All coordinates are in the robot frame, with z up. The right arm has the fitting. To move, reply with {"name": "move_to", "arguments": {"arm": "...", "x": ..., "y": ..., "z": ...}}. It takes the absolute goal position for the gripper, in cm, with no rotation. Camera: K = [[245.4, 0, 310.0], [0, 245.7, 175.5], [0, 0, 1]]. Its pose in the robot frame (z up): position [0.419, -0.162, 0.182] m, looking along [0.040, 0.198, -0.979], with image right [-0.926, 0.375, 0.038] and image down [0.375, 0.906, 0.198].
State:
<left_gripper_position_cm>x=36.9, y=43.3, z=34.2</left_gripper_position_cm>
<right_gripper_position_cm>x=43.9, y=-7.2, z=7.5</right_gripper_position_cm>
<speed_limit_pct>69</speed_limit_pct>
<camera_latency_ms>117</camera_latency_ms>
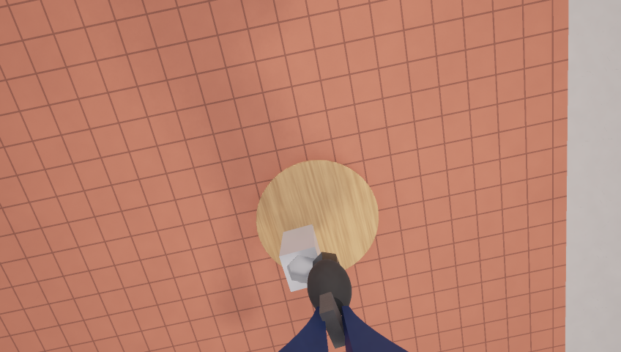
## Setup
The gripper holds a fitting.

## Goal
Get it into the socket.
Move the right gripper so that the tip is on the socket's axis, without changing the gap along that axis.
{"name": "move_to", "arguments": {"arm": "right", "x": 45.5, "y": -7.3, "z": 7.5}}
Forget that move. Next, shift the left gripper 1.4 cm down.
{"name": "move_to", "arguments": {"arm": "left", "x": 36.9, "y": 43.3, "z": 32.8}}
